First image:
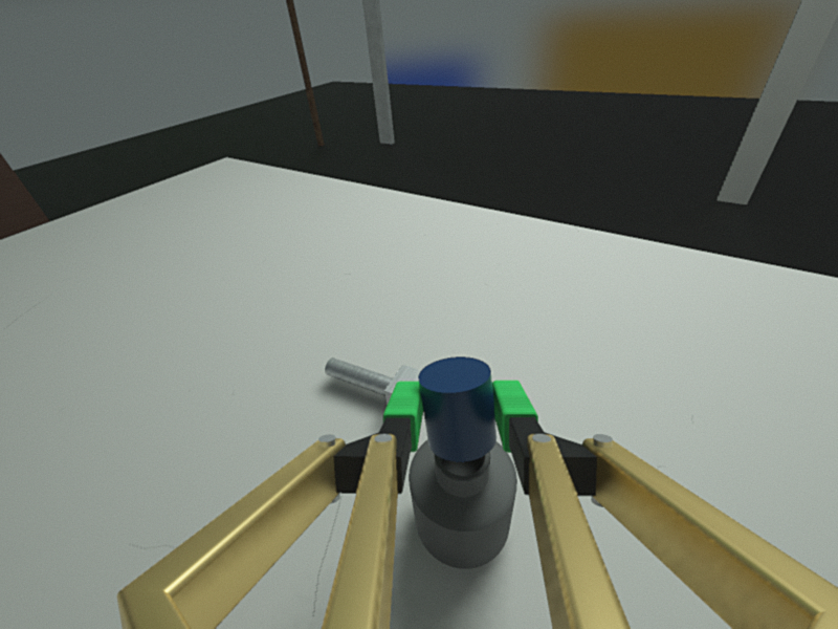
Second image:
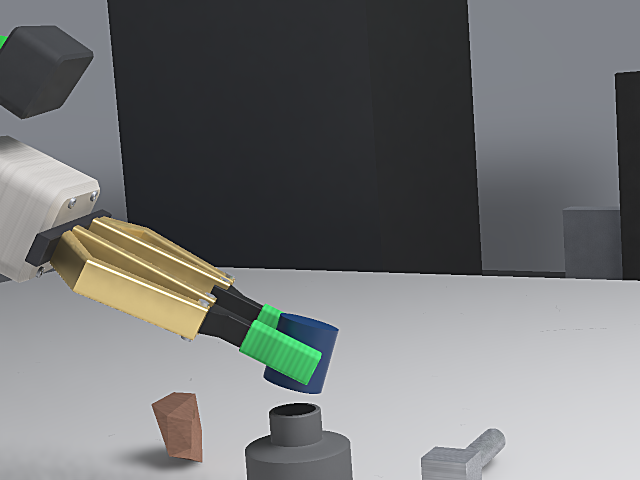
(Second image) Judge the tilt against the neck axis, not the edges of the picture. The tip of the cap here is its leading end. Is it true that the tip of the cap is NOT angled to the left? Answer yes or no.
no
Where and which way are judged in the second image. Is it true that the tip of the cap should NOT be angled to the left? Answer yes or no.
yes
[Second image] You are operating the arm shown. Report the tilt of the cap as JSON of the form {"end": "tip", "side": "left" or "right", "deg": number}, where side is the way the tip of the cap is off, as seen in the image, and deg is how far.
{"end": "tip", "side": "left", "deg": 20}
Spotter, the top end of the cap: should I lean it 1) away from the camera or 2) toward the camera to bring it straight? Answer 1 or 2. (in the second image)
2
